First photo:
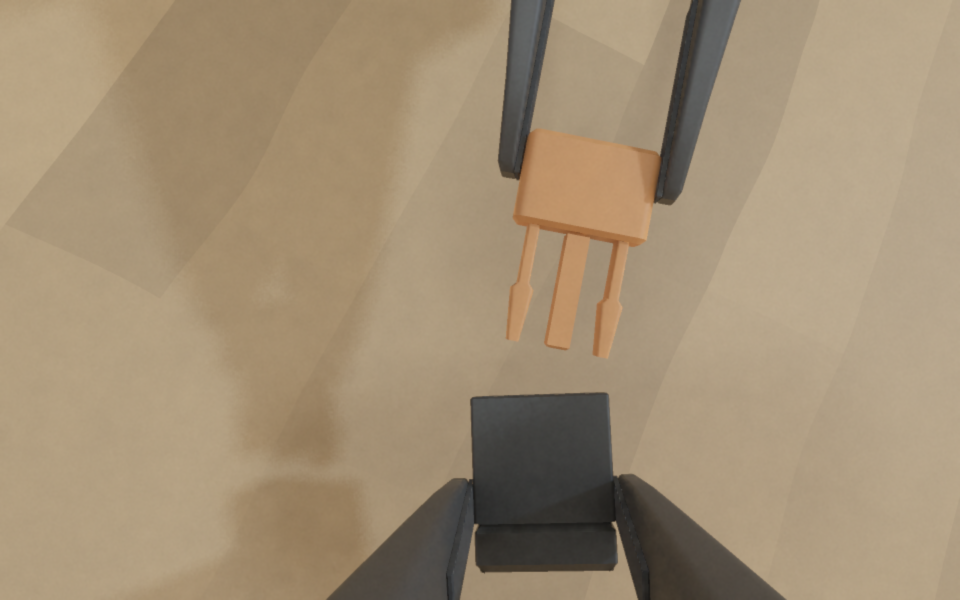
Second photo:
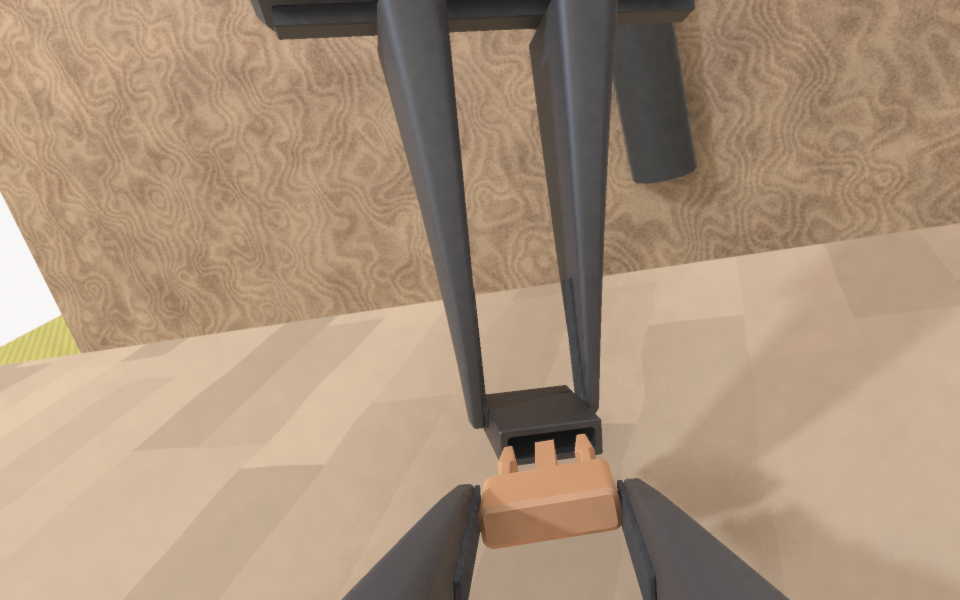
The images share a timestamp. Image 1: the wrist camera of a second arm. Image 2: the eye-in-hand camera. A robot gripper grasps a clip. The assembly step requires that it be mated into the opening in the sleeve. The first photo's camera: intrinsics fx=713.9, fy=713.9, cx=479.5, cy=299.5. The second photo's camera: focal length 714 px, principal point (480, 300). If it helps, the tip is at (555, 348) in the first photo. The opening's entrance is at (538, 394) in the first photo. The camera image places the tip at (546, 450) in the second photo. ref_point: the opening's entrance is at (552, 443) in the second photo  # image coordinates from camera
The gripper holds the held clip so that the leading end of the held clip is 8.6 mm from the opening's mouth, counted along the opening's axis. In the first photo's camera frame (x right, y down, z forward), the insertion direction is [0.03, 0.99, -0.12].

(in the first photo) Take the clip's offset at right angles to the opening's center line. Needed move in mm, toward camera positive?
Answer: -1.8 mm
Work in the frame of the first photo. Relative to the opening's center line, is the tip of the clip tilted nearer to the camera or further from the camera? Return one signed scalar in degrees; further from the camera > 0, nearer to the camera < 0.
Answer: 4
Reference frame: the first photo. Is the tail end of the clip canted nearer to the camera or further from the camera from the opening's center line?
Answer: nearer
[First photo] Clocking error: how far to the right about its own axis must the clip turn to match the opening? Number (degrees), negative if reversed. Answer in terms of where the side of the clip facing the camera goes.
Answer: -7
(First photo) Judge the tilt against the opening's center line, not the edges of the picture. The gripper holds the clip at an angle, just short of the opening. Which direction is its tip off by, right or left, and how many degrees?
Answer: Left, 13 degrees
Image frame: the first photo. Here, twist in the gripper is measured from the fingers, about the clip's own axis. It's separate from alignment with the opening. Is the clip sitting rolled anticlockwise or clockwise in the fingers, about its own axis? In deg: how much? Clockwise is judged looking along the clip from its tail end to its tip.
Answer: anticlockwise, 8 degrees
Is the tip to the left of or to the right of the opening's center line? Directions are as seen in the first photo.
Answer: right
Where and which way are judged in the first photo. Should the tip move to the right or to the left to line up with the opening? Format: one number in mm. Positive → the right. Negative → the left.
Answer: -3.6
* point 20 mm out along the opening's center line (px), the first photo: (534, 291)
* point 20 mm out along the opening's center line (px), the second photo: (575, 476)
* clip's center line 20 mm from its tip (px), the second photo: (547, 481)
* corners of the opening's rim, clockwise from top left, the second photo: (506, 437), (595, 426), (596, 448), (508, 460)
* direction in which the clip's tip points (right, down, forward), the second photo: [0.07, -0.10, 0.99]
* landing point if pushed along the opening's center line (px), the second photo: (537, 437)
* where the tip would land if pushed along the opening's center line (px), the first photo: (558, 394)
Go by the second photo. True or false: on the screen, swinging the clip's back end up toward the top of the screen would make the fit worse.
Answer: True
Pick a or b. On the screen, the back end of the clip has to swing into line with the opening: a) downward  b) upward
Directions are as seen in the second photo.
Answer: a
